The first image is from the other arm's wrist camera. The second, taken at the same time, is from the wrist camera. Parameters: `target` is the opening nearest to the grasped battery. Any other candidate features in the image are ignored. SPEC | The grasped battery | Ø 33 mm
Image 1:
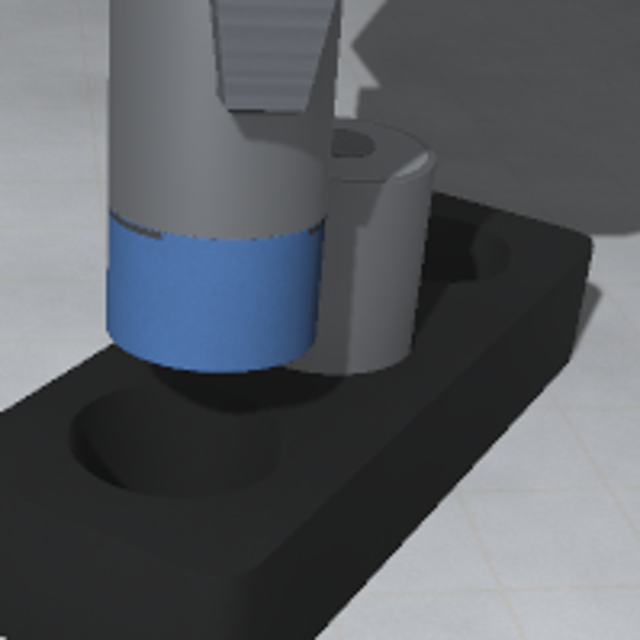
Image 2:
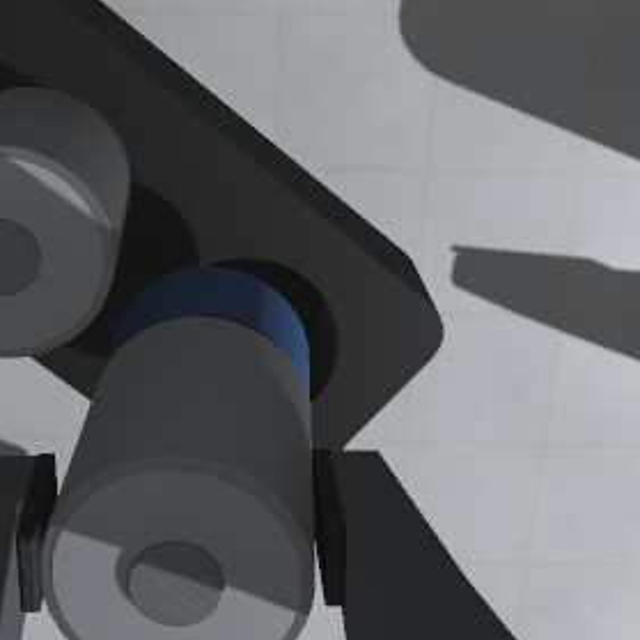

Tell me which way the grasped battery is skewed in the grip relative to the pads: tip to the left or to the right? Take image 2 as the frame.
right
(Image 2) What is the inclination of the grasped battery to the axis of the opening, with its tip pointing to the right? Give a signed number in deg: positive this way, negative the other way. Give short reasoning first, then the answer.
Tip at [210, 357]
50 mm back along its center line: [184, 527]
If it were straight, that would be at [214, 527]
The difference has a component of 29.7 px to the left
At about 7.85 px/mm, that's 29.7 / 7.85 = 3.8 mm
Its tail end leans asin(3.8 / 50) = 4° that way, so its tip points to the right
Answer: 4
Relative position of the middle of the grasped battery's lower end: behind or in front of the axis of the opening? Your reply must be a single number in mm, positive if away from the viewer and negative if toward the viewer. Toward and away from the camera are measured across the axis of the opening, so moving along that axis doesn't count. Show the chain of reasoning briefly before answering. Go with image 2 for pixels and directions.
Image 2: tip at [210, 357], opening at [244, 346]
Image 1: tip at [211, 330], opening at [177, 437]
Let g be the gap along the axis, d the offset away from image 2's camera, and s the offset to the right in image 2
s ≈ -5.9 mm
In image 2 it looks 1.3 mm out along the axis: 0.42 g + 0.91 d + 0.03 s = 1.3
In image 1 it looks 17.1 mm out along the axis: 0.85 g - 0.1 d - 0.51 s = 17.1
Solving: g = 15.9 mm, d = -5.7 mm
Answer: -5.7
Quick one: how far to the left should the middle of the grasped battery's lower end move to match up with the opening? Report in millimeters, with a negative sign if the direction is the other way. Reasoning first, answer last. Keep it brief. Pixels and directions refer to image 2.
Tip at [210, 357], opening at [244, 346]
Gap along the axis ≈ 15.8 mm
Pushed straight in, it lands at [210, 319]
Its miss has a component of 32.5 px to the left
Scale that way ≈ 5.48 px/mm
Offset = 32.5 / 5.48 = 5.9 mm
Answer: -5.9
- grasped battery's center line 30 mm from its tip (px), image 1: [220, 143]
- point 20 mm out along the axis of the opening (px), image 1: [183, 324]
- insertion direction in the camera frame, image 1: [-0.09, 0.86, 0.51]
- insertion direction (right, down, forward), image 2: [-0.01, -0.33, 0.94]
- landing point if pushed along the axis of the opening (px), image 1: [206, 416]
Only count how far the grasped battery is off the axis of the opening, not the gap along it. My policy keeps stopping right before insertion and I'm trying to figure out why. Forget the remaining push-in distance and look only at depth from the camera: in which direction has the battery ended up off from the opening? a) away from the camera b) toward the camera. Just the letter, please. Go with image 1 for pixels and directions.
a
